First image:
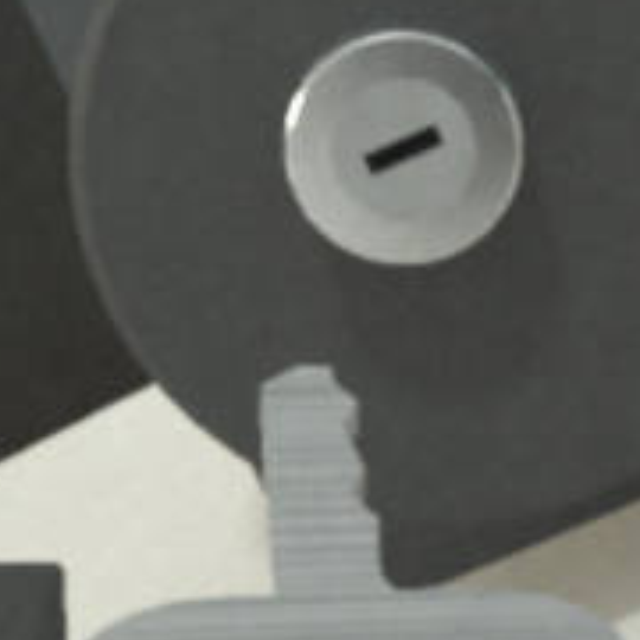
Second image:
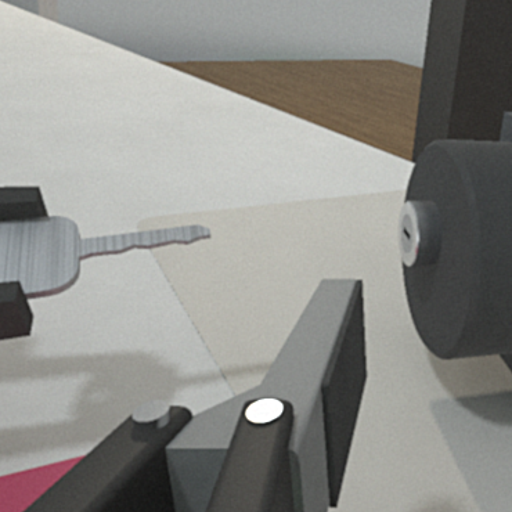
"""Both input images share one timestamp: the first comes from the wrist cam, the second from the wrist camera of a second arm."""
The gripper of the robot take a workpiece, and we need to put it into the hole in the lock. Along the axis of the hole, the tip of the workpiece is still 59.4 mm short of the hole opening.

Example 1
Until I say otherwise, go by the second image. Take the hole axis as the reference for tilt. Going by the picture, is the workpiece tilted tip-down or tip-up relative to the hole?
tip-up
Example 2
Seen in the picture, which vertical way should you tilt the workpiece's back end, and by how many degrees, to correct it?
Up, 7°
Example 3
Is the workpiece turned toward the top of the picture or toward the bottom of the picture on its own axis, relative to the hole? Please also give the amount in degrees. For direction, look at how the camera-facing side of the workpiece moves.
25° down
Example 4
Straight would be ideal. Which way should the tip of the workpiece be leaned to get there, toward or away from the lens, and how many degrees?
Toward the lens, 2°
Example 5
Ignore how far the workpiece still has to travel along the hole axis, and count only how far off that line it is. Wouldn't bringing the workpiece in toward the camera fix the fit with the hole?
Yes
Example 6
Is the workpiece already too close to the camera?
No
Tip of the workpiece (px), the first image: [314, 379]
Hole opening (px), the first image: [403, 150]
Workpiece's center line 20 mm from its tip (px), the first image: [330, 506]
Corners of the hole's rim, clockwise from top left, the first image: [361, 155], [435, 123], [444, 144], [371, 176]
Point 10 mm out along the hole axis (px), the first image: [399, 174]
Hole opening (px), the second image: [406, 233]
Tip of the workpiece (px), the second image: [210, 233]
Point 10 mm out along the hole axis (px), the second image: [376, 234]
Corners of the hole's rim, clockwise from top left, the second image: [404, 226], [410, 235], [409, 241], [403, 232]
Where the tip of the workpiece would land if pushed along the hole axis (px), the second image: [402, 230]
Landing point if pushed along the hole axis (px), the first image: [360, 177]
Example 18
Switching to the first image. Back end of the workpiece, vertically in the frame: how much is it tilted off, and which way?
3°, down
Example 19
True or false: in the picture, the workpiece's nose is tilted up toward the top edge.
True
